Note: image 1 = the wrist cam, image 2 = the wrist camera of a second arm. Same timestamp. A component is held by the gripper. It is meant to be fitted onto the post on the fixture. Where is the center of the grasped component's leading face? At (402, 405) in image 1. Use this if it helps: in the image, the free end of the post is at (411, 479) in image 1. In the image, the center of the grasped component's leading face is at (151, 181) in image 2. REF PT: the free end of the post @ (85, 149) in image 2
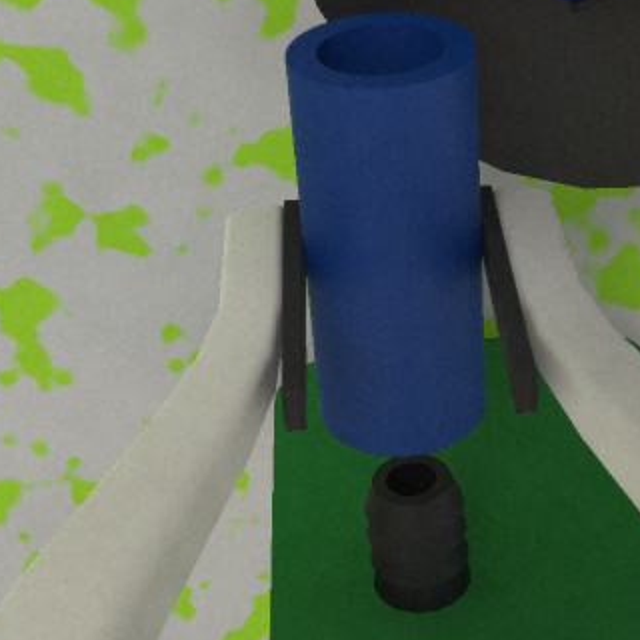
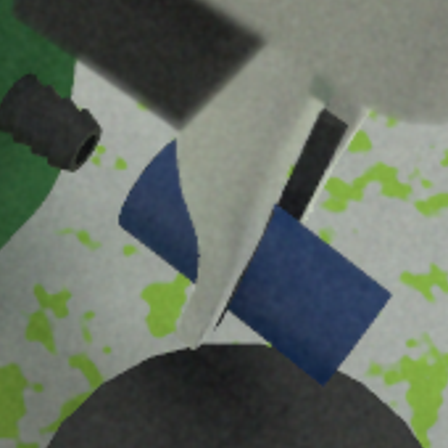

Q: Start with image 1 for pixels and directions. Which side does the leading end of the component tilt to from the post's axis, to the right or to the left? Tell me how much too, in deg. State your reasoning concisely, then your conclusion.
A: Leading end at (402, 405)
30 mm back along its center line: (386, 143)
If it were straight, that would be at (374, 145)
The difference has a component of 12.2 px to the right
At about 10.88 px/mm, that's 12.2 / 10.88 = 1.1 mm
Its back end leans asin(1.1 / 30) = 2° that way, so its leading end points to the left
=> 2° left
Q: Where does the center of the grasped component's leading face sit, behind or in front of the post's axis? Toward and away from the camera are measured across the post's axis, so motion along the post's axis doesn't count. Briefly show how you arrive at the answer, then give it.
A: Image 1: leading end at (402, 405), post at (411, 479)
Image 2: leading end at (151, 181), post at (85, 149)
Let g be the gap along the axis, d the offset away from image 1's camera, and s the offset to the right in image 1
s ≈ 0.0 mm
In image 1 it looks 7.5 mm out along the axis: 0.77 g + 0.64 d = 7.5
In image 2 it looks 11.1 mm out along the axis: 0.96 g + 0.24 d - 0.15 s = 11.1
Solving: g = 12.3 mm, d = -3.1 mm
=> In front
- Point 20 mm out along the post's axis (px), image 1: (394, 326)
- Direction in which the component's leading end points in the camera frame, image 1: [0.06, 0.86, 0.50]
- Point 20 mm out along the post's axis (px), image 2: (188, 220)
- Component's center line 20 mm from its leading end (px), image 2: (255, 260)
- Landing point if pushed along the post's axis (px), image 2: (87, 137)
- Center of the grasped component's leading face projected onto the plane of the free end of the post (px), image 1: (413, 498)
